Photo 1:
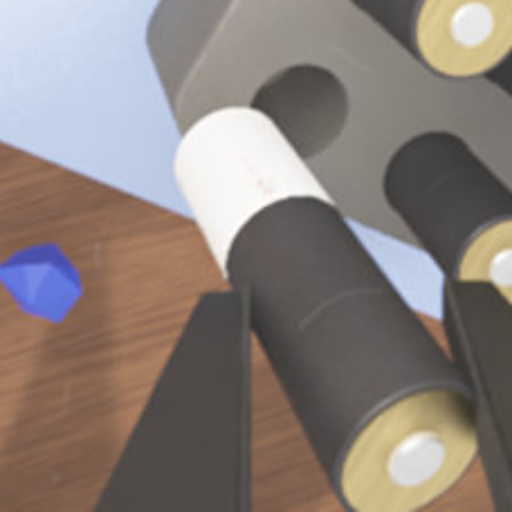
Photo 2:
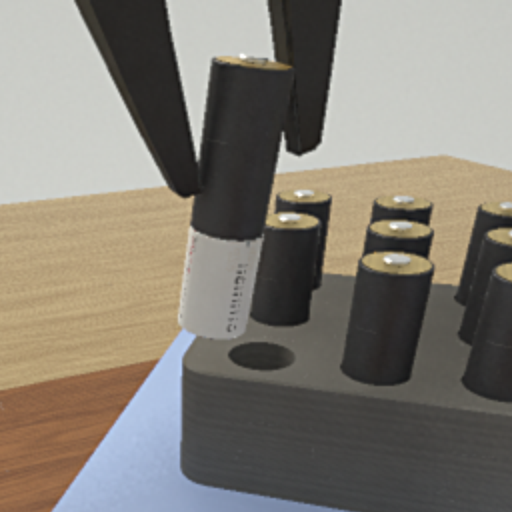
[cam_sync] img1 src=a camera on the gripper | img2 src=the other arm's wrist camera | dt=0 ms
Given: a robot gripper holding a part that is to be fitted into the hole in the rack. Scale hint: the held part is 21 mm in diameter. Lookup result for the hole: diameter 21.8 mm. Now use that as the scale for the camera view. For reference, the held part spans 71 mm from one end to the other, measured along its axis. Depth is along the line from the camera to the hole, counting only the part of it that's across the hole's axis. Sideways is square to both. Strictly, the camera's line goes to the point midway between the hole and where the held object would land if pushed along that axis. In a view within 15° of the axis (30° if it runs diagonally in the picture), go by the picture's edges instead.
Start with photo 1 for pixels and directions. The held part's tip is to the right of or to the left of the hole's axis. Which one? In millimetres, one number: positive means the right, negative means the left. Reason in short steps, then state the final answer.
Tip at (228,157), hole at (299,113)
Gap along the axis ≈ 12.9 mm
Pushed straight in, it lands at (214,126)
Its miss has a component of 80.4 px to the left
Scale that way ≈ 4.92 px/mm
Offset = 80.4 / 4.92 = 16.3 mm
So: -16.3

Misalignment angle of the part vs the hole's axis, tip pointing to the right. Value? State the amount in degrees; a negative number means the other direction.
-4

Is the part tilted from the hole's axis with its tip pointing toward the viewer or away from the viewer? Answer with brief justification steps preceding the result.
Tip at (228,157)
50 mm back along its center line: (342,340)
If it were straight, that would be at (309,332)
The difference has a component of 25.7 px away from the viewer
At about 5.61 px/mm, that's 25.7 / 5.61 = 4.6 mm
Its tail end leans asin(4.6 / 50) = 5° that way, so its tip points toward the viewer
So: Toward
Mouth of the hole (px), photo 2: (261,355)
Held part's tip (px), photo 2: (211,325)
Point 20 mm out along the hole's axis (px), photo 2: (267,295)
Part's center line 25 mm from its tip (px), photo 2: (224,243)
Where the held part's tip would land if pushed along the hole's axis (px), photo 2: (209,363)

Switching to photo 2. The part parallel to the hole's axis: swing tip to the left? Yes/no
No

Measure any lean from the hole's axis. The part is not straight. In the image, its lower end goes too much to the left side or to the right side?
left
